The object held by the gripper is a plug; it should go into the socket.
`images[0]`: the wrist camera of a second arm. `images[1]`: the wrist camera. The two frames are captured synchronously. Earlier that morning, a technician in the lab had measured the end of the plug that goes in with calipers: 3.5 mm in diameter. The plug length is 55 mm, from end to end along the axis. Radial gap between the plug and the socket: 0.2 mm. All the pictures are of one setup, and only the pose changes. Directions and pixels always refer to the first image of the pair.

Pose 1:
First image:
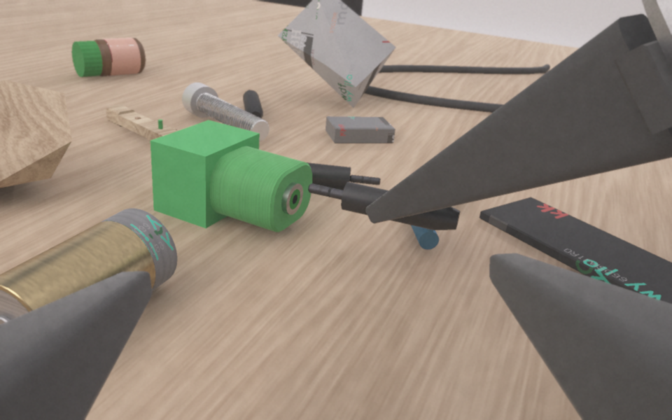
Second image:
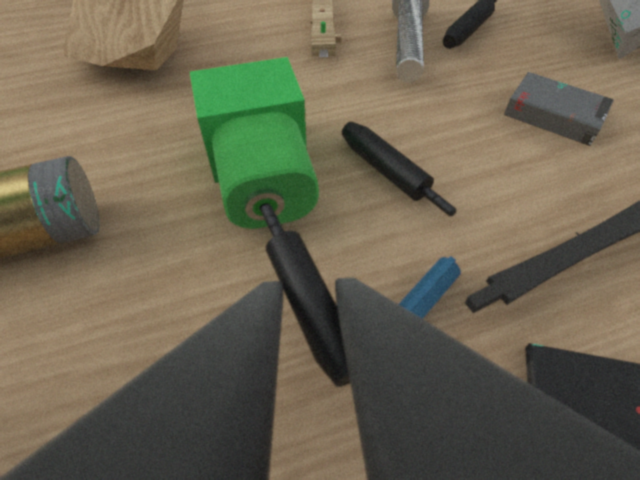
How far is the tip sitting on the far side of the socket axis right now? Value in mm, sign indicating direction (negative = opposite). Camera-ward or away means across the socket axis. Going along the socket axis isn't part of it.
-3.1
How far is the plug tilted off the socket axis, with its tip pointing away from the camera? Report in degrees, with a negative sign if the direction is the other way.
-8.0
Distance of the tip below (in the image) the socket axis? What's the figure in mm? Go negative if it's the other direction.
-5.6
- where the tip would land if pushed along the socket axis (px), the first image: x=295, y=183

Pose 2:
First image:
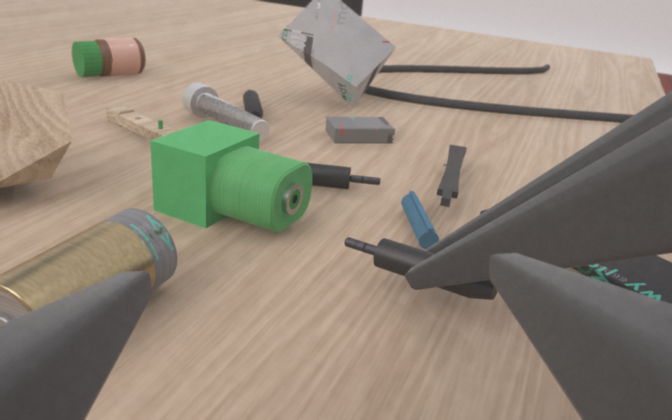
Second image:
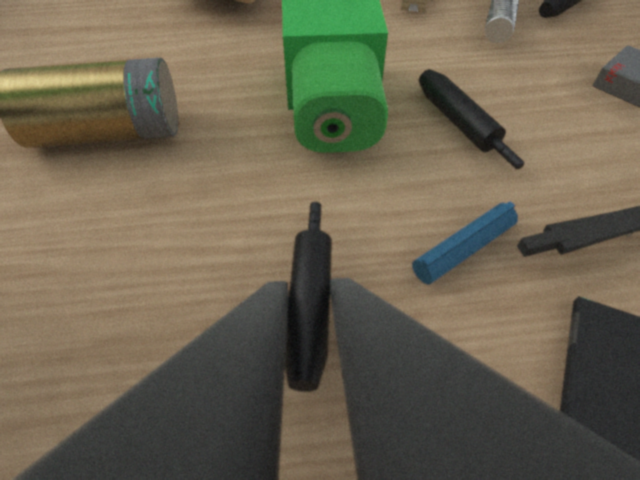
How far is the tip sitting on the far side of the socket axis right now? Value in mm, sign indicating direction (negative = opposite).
-2.6
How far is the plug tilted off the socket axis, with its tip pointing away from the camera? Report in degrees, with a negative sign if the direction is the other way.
6.5
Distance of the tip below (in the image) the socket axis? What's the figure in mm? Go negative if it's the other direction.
9.0
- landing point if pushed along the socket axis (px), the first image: x=284, y=221

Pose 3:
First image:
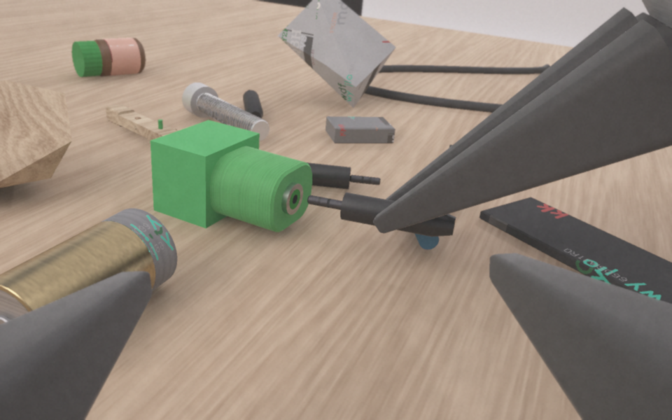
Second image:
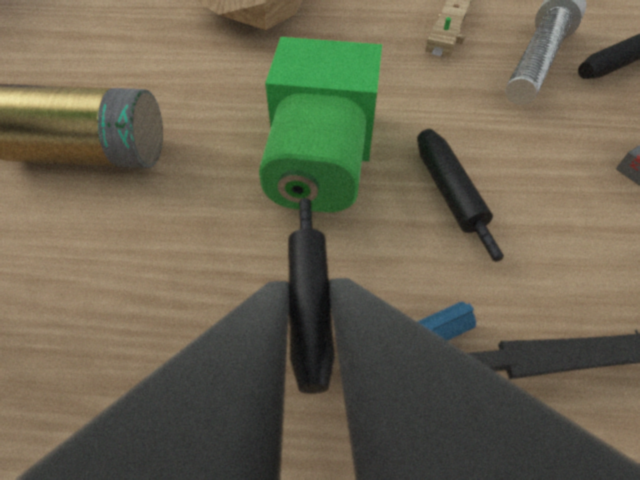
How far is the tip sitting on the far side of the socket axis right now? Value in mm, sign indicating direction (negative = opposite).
2.5
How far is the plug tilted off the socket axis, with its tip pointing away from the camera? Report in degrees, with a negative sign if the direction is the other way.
-9.2
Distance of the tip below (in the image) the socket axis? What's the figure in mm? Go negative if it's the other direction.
-1.5
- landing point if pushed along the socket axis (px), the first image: x=298, y=196

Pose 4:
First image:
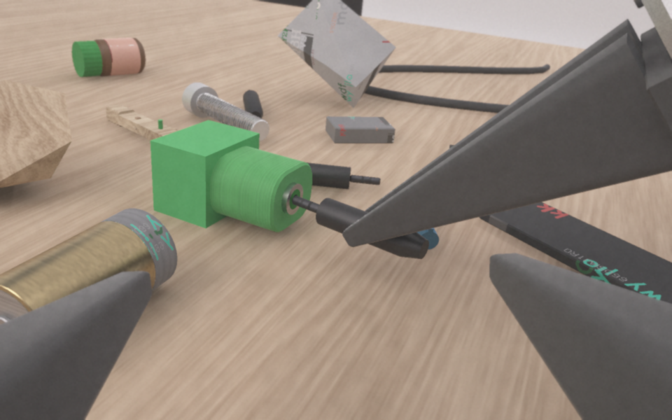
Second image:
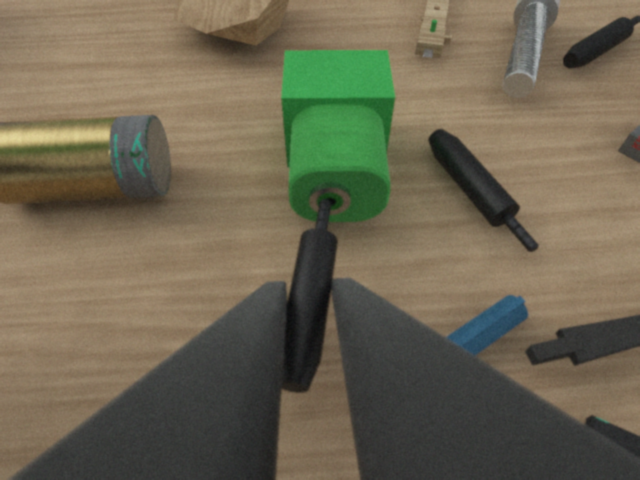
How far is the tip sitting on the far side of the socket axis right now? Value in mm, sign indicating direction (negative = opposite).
-1.2
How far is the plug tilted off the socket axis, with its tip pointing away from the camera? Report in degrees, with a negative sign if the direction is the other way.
7.2
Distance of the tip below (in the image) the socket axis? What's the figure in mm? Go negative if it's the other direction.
0.2
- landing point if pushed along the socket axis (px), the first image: x=293, y=199

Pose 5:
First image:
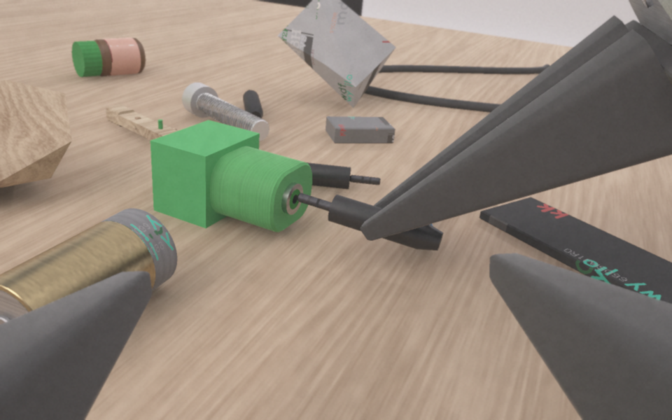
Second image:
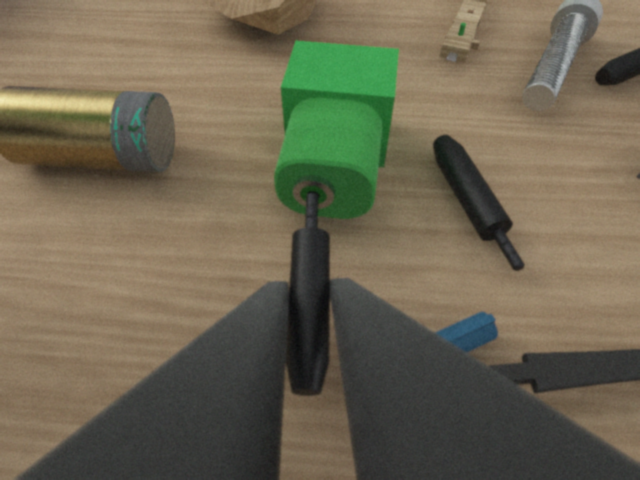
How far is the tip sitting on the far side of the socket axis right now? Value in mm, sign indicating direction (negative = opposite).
-0.7
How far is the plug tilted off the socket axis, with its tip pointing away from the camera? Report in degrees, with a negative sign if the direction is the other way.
-8.8
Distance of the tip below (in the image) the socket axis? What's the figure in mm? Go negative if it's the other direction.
-1.3
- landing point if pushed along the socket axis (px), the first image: x=295, y=195

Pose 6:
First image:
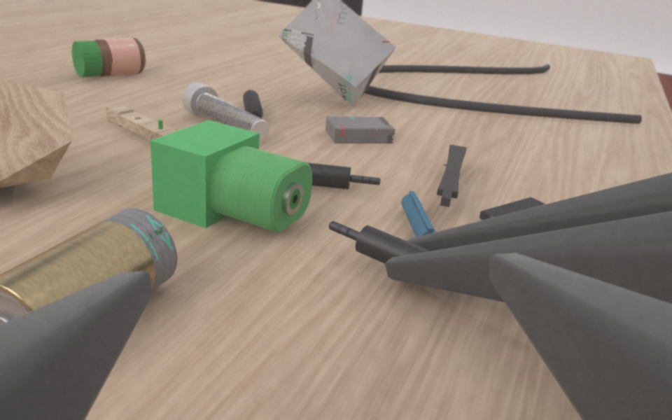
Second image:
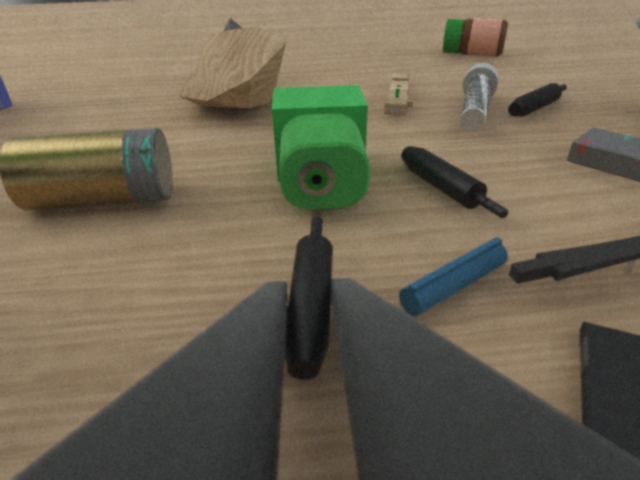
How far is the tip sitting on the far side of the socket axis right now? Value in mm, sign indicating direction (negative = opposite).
2.0
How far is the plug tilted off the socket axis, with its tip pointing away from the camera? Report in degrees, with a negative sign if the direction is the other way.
3.8
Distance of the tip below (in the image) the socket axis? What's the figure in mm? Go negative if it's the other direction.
5.1
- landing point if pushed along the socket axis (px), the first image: x=293, y=213
